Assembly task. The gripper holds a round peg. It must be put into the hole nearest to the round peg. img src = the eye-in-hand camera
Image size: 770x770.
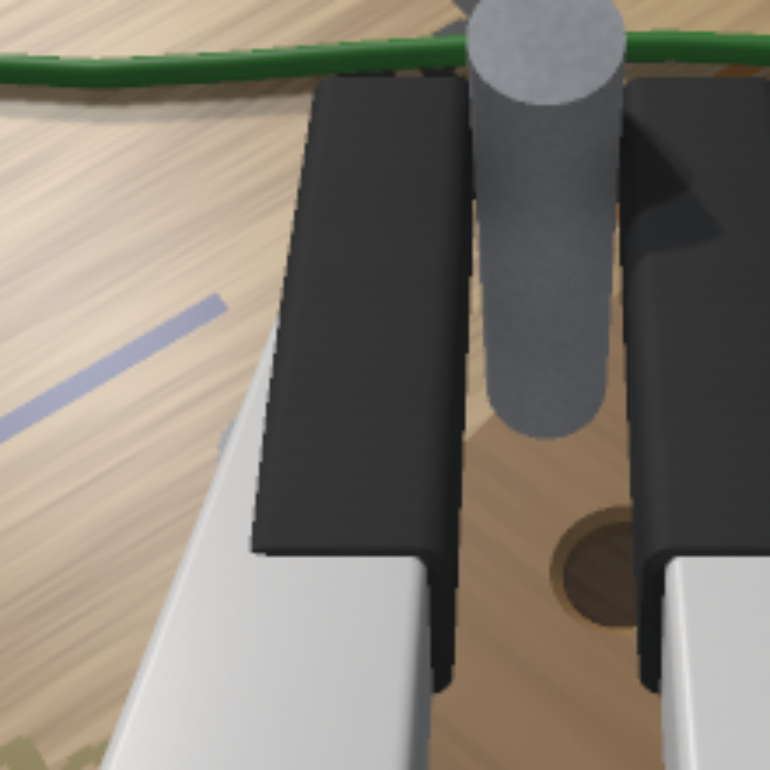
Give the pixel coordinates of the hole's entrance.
(622, 568)
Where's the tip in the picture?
(546, 383)
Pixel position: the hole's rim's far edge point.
(612, 516)
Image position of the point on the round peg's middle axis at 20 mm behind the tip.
(546, 258)
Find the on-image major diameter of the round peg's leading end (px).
120
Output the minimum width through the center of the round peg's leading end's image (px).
109
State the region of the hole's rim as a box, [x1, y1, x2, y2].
[561, 515, 683, 622]
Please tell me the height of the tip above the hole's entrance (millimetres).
34.8
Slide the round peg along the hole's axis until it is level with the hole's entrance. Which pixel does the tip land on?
(591, 613)
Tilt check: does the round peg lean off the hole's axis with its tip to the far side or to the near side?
far side
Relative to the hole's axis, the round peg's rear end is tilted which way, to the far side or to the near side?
near side
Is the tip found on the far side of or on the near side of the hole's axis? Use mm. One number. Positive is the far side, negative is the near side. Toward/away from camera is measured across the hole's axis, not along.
-3.9
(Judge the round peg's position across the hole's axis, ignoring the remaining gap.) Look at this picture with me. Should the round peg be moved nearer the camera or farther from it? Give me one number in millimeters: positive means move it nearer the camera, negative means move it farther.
-3.9 mm
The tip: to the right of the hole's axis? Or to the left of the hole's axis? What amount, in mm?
3.4 mm left
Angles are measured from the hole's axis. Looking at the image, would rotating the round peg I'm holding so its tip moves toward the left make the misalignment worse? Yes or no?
Yes
